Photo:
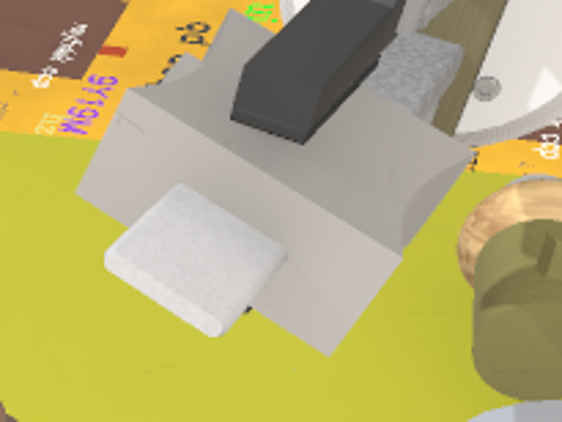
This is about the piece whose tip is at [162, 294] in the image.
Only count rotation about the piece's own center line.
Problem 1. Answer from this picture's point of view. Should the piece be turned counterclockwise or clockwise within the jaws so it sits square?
counterclockwise
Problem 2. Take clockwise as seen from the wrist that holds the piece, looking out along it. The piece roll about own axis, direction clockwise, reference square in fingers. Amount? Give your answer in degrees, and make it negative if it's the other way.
-13
